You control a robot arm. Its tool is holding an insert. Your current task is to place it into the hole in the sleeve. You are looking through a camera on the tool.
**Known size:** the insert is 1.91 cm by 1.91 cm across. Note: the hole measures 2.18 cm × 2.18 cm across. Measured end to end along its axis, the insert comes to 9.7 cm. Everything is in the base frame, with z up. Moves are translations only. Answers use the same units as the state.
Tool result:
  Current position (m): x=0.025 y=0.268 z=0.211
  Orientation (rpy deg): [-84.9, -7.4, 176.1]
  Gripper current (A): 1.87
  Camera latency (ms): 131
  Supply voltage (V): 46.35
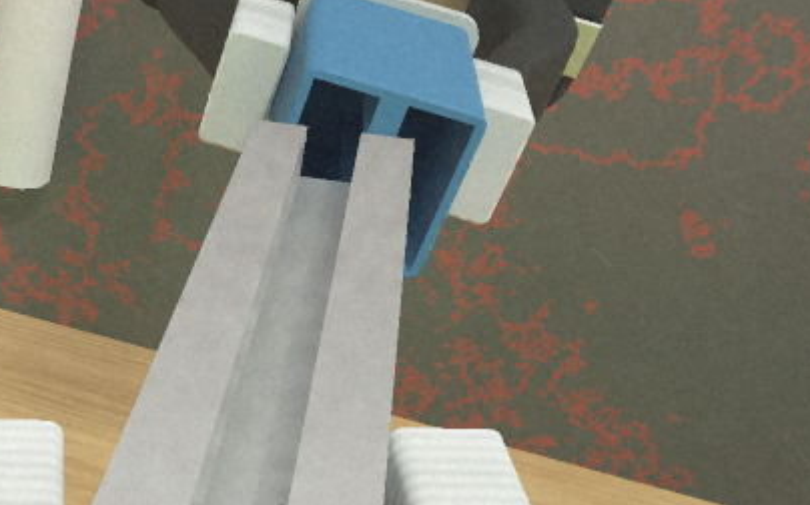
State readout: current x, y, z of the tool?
x=0.025 y=0.268 z=0.211

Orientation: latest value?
[-84.9, -7.4, 176.1]
